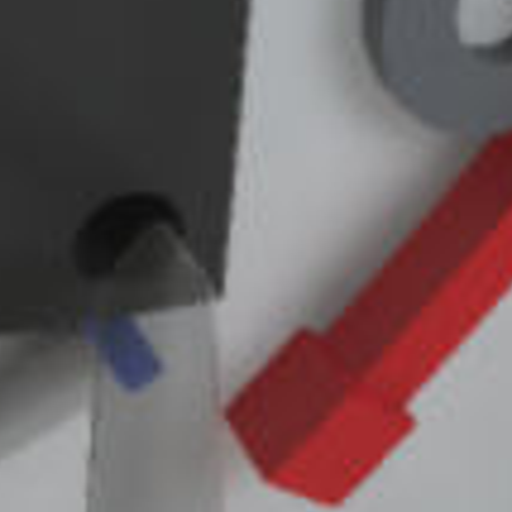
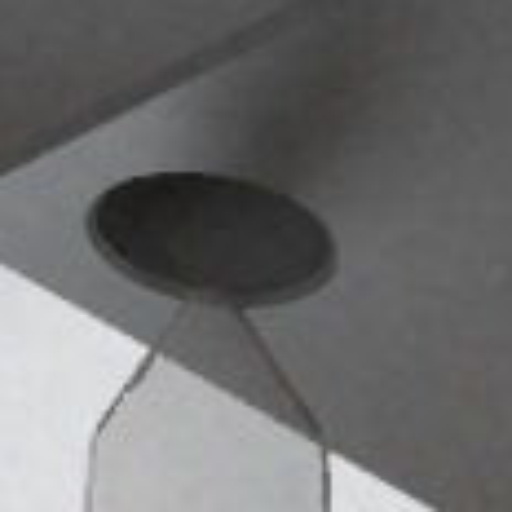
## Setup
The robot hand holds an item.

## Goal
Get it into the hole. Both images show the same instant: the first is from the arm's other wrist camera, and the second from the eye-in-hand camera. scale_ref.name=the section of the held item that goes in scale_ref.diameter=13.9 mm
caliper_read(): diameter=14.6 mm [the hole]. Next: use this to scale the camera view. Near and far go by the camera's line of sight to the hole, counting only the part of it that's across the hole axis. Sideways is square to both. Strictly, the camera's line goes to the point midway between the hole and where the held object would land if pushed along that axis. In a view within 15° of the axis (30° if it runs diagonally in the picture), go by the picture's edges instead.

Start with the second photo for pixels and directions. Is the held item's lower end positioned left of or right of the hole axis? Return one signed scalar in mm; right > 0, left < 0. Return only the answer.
0.6
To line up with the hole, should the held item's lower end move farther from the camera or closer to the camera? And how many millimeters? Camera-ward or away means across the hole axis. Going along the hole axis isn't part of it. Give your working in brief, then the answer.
The second photo: tip at [210, 308], hole at [211, 242]
The first photo: tip at [157, 230], hole at [130, 241]
Let g be the gap along the axis, d the offset away from the second photo's camera, and s the offset to the right in the second photo
s ≈ 0.6 mm
In the second photo it looks 3.9 mm out along the axis: 0.87 g + 0.49 d = 3.9
In the first photo it looks 3.7 mm across the axis (right is positive): 0.98 d - 0.19 s = 3.7
Solving: g = 2.3 mm, d = 3.9 mm
Answer: 3.9 mm closer
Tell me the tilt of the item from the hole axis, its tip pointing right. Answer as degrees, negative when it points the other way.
-6
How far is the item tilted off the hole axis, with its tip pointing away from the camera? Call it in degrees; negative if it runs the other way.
20
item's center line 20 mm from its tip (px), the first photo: [156, 343]
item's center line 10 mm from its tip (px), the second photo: [208, 431]
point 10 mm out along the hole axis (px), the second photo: [186, 397]
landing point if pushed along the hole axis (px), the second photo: [215, 274]
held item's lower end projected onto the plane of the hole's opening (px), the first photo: [151, 221]
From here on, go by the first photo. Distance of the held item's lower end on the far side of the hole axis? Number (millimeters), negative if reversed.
-1.2
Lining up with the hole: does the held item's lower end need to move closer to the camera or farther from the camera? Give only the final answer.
farther
